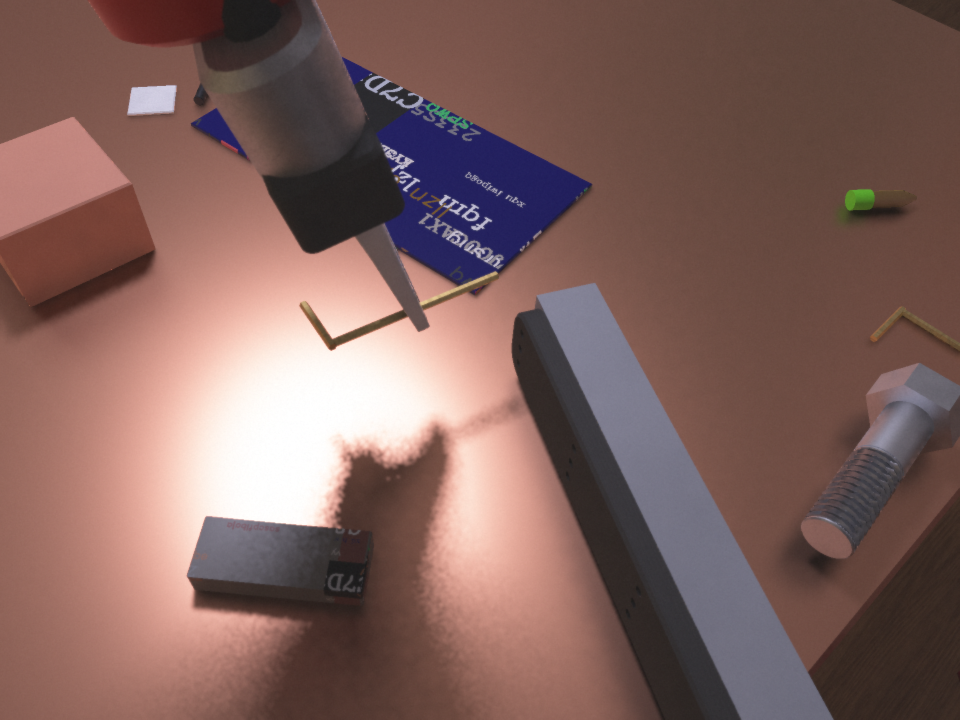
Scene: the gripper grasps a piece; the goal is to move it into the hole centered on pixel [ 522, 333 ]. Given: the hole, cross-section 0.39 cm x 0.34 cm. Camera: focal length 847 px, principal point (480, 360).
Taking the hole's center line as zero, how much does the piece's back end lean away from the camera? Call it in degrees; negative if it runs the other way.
-9
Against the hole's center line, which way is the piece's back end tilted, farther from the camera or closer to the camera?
Closer
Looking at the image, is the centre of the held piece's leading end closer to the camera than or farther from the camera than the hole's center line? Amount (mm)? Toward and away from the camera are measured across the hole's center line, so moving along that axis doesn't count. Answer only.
Closer, 2 mm
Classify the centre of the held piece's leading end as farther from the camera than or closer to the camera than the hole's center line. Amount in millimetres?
Closer, 2 mm
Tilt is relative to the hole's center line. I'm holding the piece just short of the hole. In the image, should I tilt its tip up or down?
Down
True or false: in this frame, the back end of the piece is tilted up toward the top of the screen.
False
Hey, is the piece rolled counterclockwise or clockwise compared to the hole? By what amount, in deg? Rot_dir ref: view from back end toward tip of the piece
Hard to tell from this view: probably between 18° clockwise and 35° counterclockwise. A closer look or another angle would help.
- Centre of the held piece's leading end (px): (497, 275)
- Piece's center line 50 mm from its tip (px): (380, 323)
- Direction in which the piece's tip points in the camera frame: [0.85, -0.39, 0.35]
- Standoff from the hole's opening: 5 mm
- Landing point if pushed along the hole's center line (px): (510, 272)
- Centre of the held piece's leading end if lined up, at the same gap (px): (508, 336)
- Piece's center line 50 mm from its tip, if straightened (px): (369, 301)
